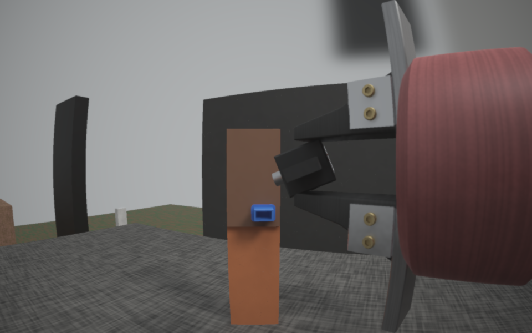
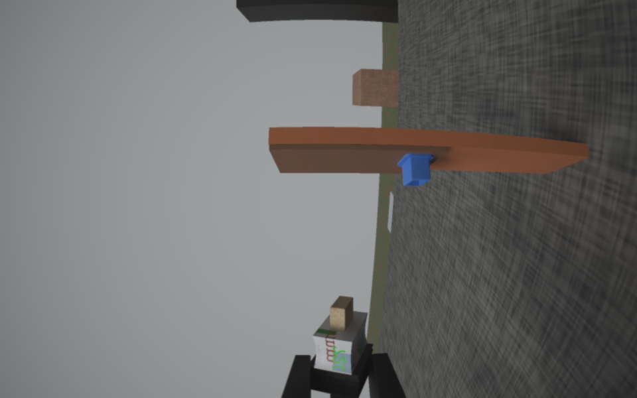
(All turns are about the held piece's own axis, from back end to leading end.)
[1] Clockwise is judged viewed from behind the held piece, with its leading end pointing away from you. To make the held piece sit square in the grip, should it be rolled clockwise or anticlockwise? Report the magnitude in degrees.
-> clockwise, 21 degrees
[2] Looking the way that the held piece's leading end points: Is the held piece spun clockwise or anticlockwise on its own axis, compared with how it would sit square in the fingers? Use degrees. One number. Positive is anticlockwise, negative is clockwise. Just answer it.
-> +21
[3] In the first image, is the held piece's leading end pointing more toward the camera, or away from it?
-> away
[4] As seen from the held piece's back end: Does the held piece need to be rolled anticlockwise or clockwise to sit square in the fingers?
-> clockwise
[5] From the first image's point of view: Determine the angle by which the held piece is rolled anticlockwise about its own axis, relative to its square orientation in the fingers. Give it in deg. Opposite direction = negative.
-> +21
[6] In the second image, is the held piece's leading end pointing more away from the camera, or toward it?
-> toward
